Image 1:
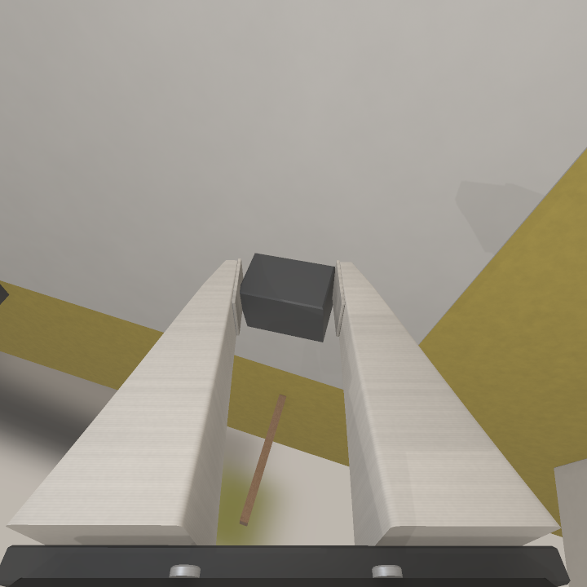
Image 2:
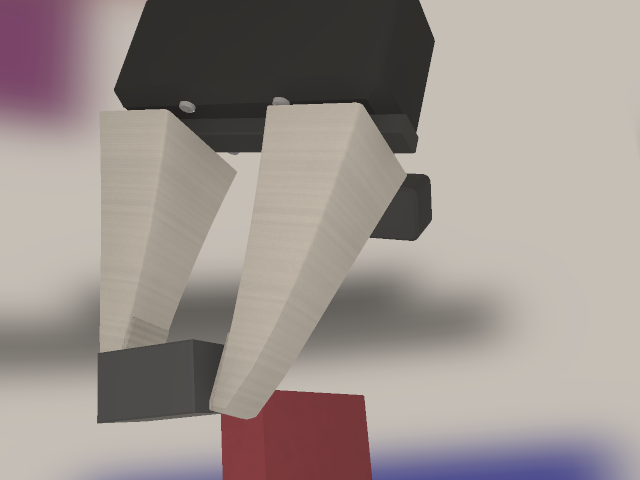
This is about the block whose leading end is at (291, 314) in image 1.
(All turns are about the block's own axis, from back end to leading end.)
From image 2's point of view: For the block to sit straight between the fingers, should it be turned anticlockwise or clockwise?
Clockwise

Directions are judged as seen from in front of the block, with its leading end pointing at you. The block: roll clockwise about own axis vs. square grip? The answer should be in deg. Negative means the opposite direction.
-16

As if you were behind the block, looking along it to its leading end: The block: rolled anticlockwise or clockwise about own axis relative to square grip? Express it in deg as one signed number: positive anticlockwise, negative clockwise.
-16
